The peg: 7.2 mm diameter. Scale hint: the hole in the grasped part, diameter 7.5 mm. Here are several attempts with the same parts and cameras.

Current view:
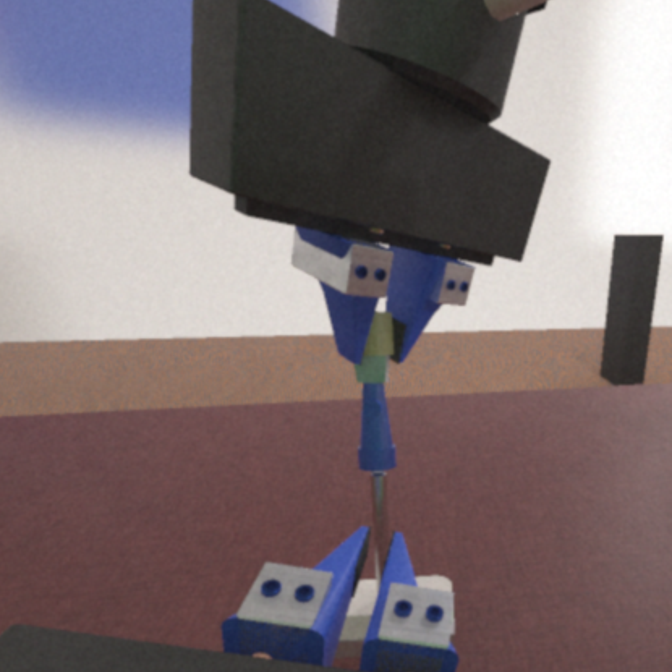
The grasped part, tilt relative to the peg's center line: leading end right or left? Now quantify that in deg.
0°
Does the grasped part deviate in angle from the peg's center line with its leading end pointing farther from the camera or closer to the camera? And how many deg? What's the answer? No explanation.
0°

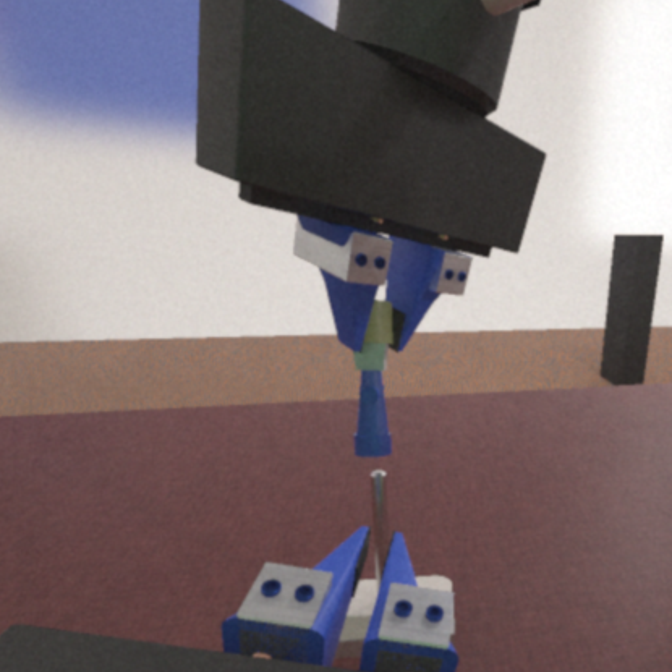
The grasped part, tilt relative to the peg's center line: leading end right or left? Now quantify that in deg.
2° left
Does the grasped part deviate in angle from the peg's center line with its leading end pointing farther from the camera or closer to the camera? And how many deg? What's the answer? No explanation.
1° closer

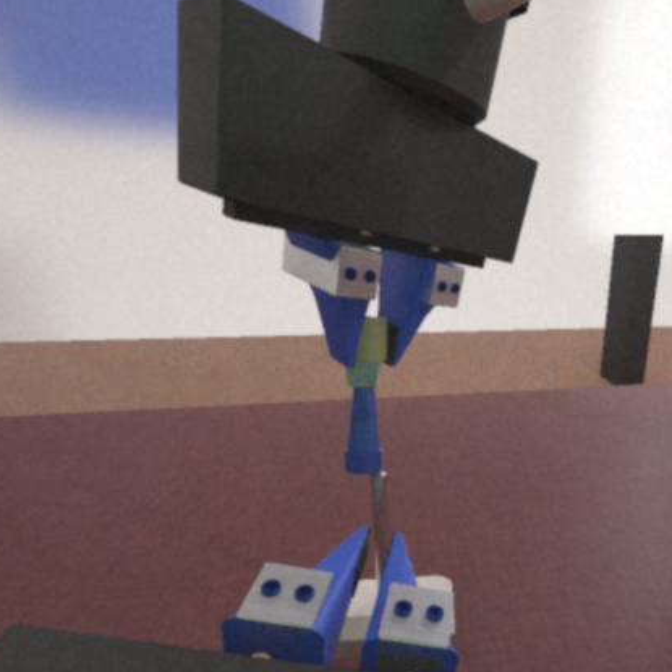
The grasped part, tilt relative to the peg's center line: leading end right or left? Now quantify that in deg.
4° left
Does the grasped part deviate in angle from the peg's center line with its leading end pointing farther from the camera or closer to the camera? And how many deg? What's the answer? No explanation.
2° farther

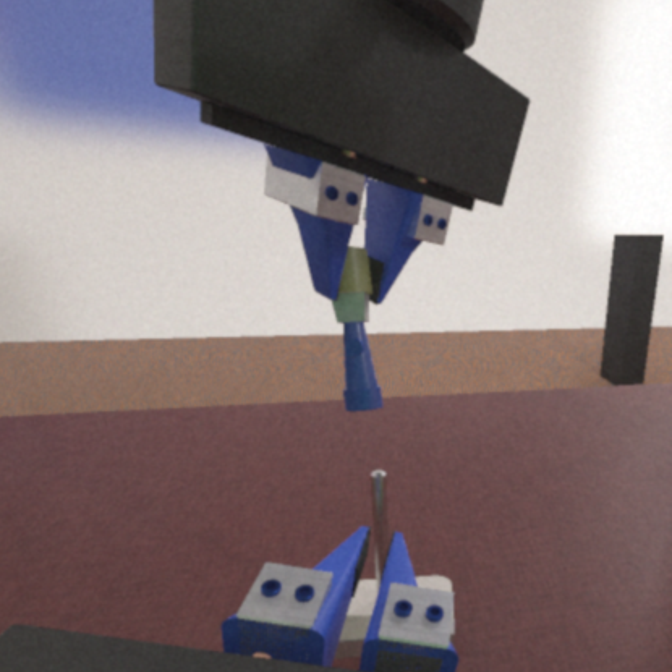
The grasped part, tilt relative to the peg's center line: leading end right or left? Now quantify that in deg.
4° right
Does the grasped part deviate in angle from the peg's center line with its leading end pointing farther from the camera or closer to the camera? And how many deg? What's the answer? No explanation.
1° farther

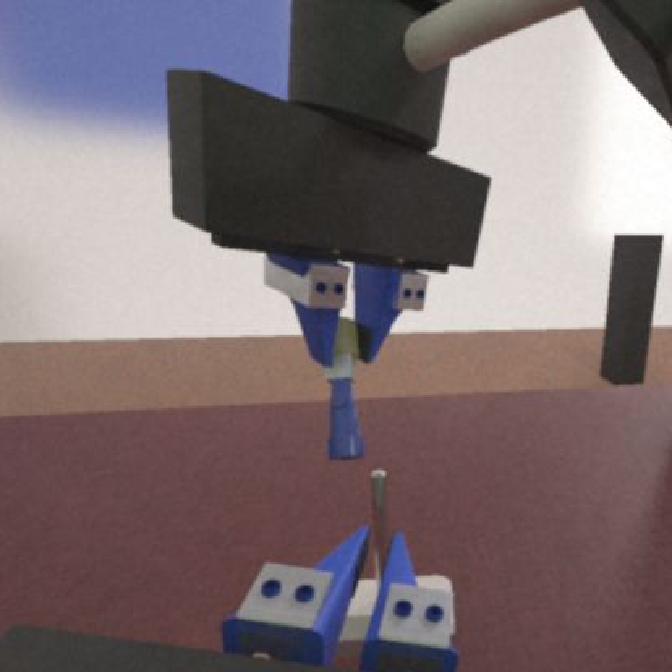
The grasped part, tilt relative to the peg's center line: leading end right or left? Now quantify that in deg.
1° right
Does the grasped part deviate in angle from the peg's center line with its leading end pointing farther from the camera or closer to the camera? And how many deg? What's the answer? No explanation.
19° closer

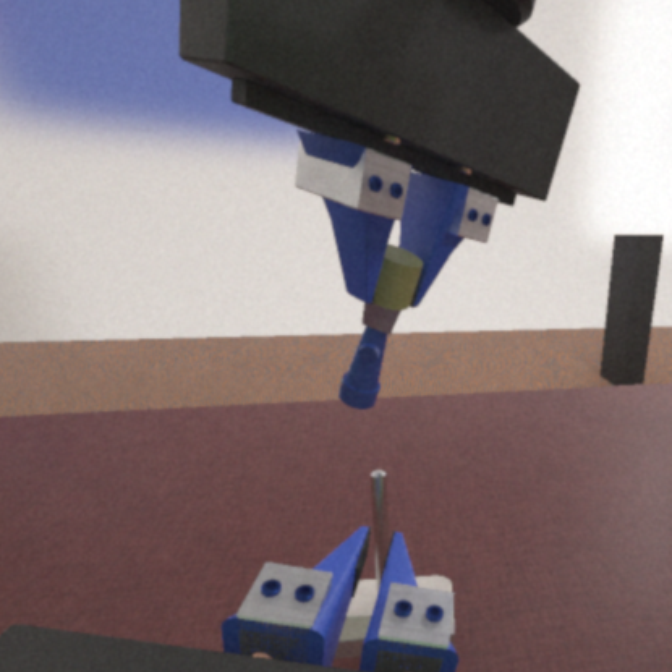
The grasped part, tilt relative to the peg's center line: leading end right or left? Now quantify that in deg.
16° left
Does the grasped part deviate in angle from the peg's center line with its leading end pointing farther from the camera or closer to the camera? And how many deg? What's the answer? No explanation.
31° farther

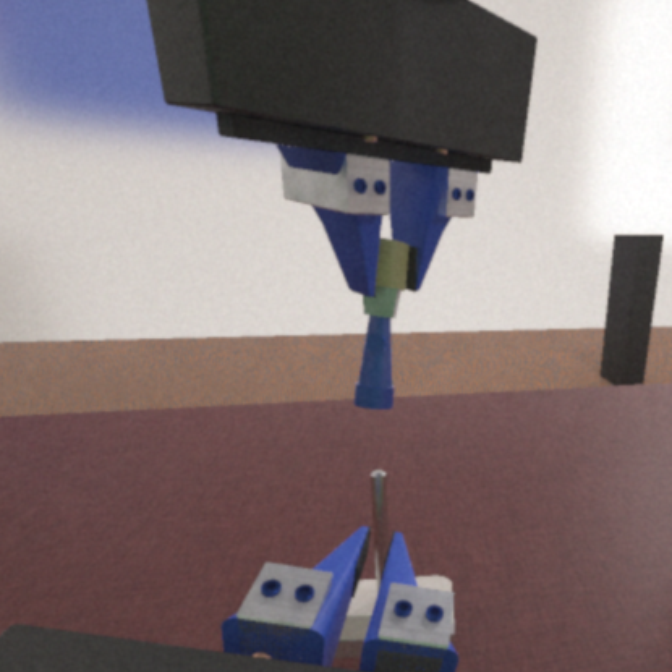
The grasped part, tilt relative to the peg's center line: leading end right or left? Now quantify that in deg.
7° left
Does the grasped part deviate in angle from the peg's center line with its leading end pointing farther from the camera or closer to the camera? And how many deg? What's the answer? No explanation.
4° farther

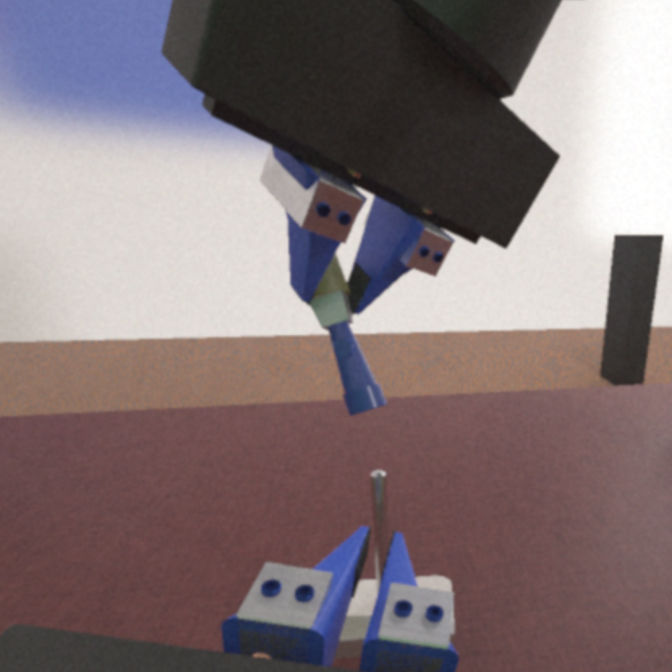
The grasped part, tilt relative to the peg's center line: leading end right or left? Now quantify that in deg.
16° right
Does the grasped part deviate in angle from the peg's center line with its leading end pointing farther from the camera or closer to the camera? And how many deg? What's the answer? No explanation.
7° closer
